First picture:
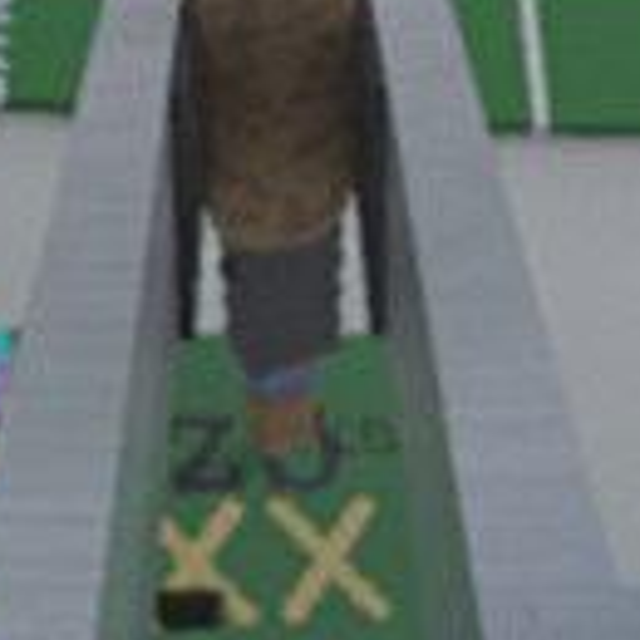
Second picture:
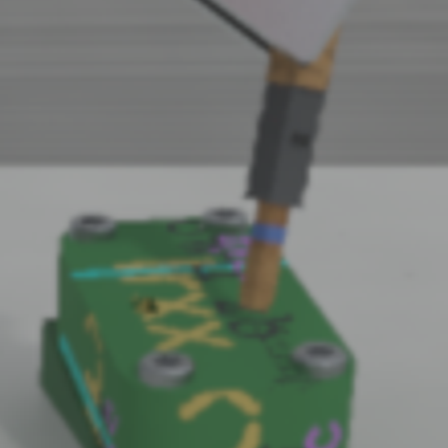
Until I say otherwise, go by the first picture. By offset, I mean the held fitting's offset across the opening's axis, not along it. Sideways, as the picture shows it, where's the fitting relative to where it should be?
Too far right
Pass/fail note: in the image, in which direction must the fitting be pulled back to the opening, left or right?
Left
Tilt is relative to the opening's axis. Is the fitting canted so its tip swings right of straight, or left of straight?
Right
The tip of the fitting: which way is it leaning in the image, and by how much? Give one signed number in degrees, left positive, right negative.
-17°
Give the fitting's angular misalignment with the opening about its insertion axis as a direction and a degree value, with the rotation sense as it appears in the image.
anticlockwise 14 deg
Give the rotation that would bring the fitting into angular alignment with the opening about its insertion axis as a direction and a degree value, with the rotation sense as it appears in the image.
clockwise 14 deg
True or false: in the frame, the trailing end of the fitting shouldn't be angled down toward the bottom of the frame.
False
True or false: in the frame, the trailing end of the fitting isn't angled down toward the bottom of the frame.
True
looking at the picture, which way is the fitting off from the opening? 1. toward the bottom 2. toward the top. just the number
2
